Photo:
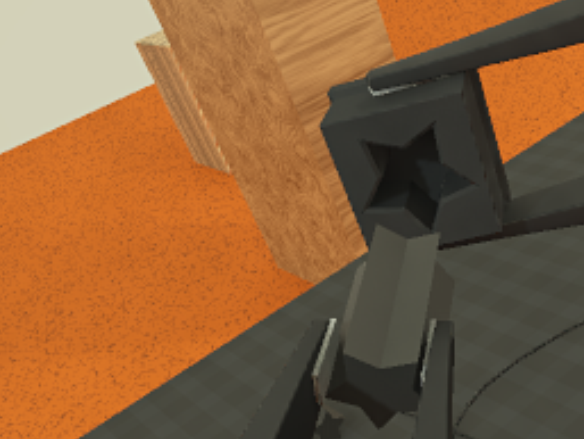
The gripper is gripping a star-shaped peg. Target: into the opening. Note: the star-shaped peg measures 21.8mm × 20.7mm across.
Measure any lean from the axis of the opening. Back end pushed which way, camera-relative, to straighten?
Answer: Toward the camera.
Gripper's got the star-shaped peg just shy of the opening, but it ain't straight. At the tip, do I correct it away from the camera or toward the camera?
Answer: Away
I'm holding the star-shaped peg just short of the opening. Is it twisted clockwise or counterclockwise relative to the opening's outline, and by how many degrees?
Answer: Clockwise, 21.9 degrees.
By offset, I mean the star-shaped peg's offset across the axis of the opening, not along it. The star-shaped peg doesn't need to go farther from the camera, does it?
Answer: No, it doesn't.
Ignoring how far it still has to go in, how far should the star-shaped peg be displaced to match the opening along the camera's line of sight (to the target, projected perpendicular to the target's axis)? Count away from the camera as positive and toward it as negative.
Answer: -5.0 mm
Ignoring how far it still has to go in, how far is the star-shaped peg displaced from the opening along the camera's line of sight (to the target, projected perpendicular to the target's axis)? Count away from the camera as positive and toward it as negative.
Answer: +5.0 mm
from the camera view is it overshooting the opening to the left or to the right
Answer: to the right
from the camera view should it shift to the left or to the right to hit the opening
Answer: to the left
